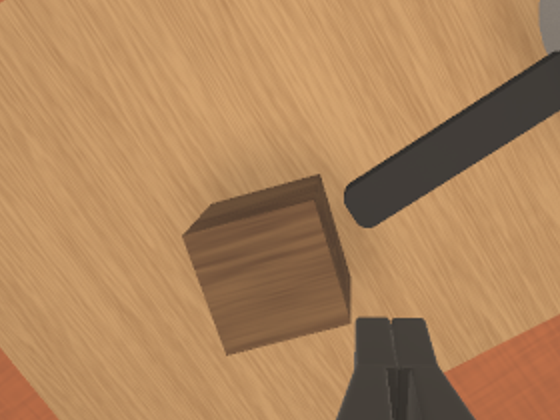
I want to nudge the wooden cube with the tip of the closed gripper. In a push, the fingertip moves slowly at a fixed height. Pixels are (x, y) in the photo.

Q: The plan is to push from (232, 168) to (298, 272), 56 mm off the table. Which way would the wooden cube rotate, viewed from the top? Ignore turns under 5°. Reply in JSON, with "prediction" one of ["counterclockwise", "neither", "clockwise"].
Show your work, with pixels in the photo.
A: In the photo, it goes mostly down.
The center of mass is at (276, 259). Projected to the push's height, it's at (270, 274).
The push's line passes right of the center of mass.
Pushing down, right of the center of mass, turns it clockwise.
Answer: {"prediction": "clockwise"}
